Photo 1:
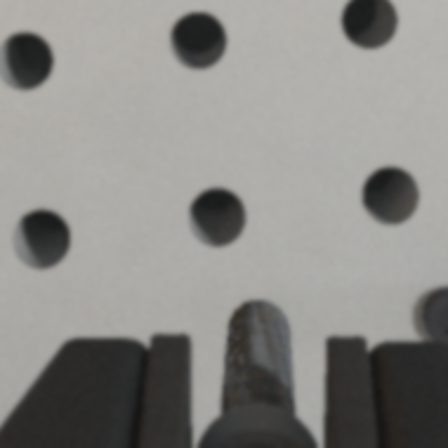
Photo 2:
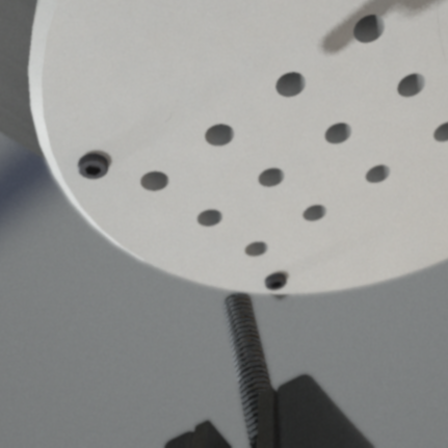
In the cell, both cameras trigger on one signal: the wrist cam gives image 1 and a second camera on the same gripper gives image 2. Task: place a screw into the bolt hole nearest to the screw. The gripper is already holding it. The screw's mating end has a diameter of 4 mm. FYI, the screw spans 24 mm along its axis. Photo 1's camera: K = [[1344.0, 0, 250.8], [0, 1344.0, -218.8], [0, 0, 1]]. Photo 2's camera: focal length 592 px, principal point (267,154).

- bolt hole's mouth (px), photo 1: (217,217)
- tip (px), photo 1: (258,330)
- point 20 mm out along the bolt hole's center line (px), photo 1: (221,281)
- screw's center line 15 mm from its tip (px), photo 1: (257,426)
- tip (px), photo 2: (236,300)
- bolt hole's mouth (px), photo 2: (219,135)
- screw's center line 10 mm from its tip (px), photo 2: (251,370)
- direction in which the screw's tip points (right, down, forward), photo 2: [-0.22, -0.65, 0.73]
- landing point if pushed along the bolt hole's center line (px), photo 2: (209,141)
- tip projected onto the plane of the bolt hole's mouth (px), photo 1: (242,216)

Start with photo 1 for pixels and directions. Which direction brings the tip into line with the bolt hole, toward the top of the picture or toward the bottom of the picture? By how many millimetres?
0.0 mm

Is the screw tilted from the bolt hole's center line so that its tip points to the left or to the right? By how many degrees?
right, 2.7°

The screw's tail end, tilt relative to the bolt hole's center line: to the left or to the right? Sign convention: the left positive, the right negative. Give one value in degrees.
2.7

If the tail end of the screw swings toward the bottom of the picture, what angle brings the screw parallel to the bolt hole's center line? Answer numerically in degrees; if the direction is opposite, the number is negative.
-0.9
